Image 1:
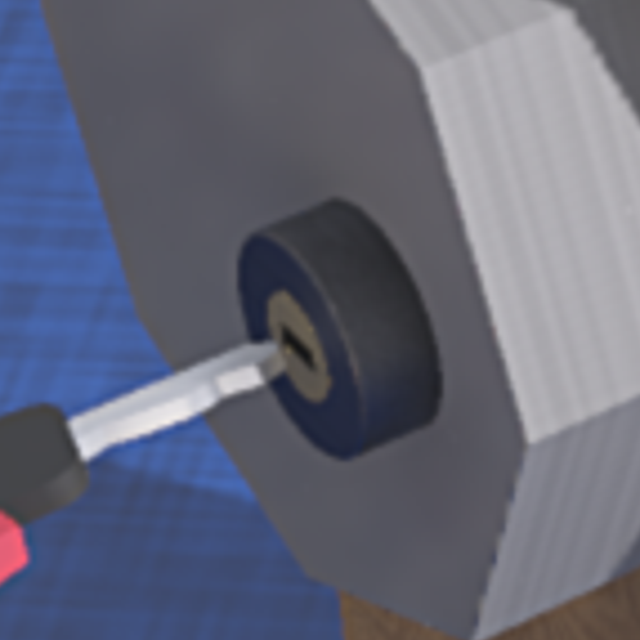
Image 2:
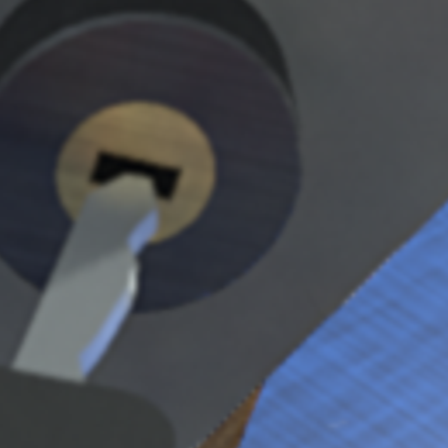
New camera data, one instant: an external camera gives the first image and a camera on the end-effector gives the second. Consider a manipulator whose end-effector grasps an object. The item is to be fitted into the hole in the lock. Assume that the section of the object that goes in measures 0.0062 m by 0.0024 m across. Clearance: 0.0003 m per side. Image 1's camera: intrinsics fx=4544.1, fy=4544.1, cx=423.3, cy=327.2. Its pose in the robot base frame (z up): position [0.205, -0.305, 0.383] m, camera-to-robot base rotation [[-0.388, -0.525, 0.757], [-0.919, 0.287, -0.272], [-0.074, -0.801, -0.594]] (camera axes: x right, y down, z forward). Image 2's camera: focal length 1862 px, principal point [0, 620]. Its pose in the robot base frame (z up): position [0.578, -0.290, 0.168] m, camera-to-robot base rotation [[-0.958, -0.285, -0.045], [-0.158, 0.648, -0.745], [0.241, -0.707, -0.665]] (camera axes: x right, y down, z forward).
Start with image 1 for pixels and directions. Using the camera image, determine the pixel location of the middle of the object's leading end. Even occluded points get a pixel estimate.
[281, 355]
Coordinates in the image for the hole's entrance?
[298, 347]
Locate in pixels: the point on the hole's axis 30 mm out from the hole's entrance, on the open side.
[47, 454]
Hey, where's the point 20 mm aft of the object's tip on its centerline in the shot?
[105, 430]
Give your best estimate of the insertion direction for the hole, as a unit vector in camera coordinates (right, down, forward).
[0.85, -0.37, 0.39]
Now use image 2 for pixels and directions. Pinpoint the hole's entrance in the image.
[135, 175]
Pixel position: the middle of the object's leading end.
[137, 189]
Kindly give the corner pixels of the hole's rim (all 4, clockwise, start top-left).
[98, 148], [183, 168], [171, 201], [87, 182]
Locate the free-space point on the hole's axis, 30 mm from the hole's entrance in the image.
[157, 407]
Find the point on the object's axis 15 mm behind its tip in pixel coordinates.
[85, 316]
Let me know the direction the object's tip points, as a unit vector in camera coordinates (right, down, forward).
[0.29, -0.75, 0.60]
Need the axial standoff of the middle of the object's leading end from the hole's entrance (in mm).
2.1
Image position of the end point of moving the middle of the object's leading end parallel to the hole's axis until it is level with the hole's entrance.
[135, 175]
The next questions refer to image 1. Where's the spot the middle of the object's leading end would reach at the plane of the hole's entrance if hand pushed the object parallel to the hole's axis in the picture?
[298, 347]
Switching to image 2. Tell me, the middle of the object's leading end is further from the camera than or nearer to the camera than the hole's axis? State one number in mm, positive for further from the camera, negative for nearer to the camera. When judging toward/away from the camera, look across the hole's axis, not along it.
0.0
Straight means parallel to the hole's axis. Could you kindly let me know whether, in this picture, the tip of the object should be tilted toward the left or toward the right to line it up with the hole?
The tip should be tilted toward the left.
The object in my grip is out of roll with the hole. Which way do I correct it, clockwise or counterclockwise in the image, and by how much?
Clockwise, by 14.0°.
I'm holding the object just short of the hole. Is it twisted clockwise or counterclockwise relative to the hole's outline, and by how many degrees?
Counterclockwise, 14.0 degrees.
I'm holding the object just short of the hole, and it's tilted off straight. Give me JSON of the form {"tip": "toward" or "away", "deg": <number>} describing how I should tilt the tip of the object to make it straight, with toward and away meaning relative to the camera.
{"tip": "away", "deg": 5.9}
